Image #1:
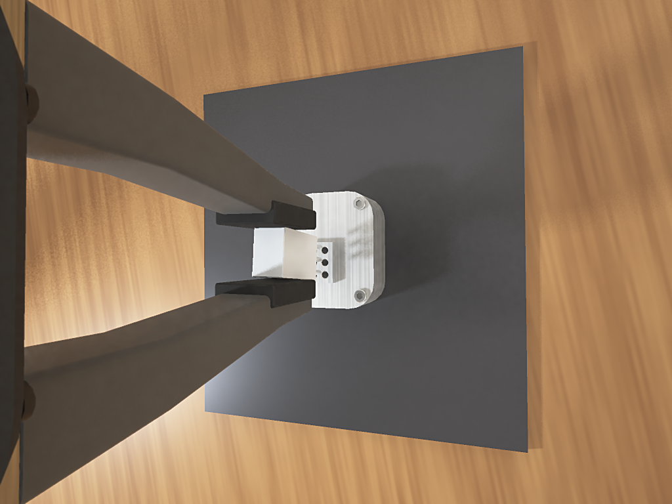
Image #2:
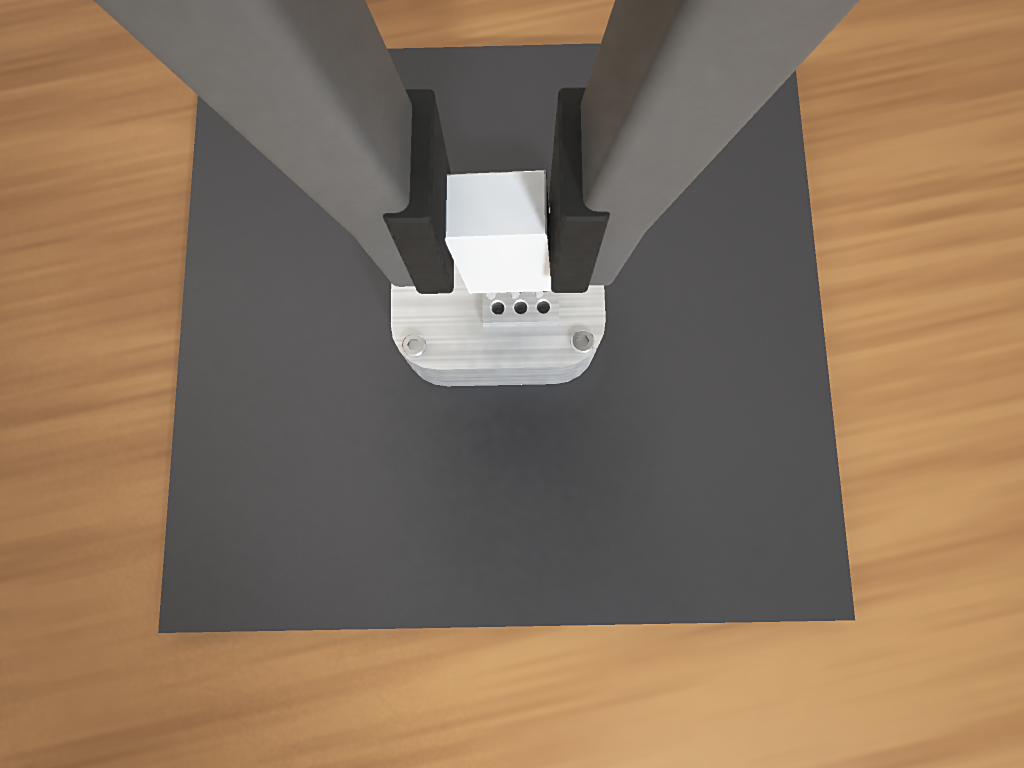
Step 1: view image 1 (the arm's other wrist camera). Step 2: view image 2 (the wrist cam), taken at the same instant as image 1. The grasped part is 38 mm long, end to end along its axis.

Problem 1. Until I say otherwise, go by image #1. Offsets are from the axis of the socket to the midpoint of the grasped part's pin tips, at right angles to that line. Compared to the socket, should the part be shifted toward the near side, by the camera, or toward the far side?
Toward the far side, 0.7 mm.

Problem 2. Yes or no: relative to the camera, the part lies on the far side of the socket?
No

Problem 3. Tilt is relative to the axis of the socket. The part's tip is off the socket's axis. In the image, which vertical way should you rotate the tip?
Up

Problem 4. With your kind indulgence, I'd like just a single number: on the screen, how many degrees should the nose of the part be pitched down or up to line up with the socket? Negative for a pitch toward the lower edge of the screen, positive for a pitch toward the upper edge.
+4°

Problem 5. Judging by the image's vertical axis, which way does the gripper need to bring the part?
Down

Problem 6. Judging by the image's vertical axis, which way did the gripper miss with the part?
Up
